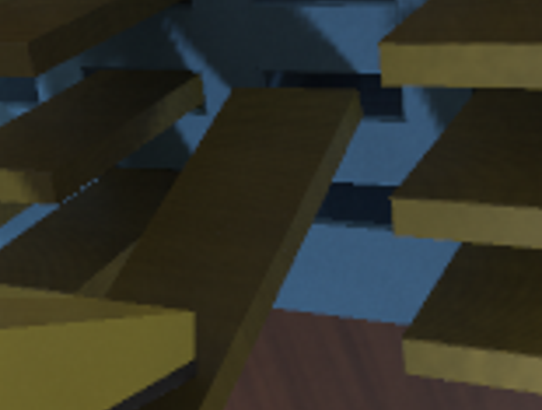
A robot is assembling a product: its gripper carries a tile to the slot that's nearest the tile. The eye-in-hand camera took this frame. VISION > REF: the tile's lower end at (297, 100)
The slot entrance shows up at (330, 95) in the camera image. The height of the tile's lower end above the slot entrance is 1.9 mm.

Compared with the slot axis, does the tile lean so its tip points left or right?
Left
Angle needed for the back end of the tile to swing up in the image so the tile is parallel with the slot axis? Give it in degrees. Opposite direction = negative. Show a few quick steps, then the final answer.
Tip at (297, 100)
30 mm back along its center line: (219, 243)
If it were straight, that would be at (204, 177)
The difference has a component of 68.5 px down in the image
At about 7.16 px/mm, that's 68.5 / 7.16 = 9.6 mm
Its back end leans asin(9.6 / 30) = 19° that way, so its tip points up in the image
Answer: +19
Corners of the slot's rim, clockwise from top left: (262, 73), (398, 75), (402, 118), (266, 113)
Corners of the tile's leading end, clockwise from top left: (234, 85), (357, 88), (363, 114), (241, 110)
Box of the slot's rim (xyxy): [262, 73, 402, 118]
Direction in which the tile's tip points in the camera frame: [0.41, -0.62, 0.67]
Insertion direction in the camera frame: [0.47, -0.34, 0.81]
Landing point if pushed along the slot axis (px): (302, 95)
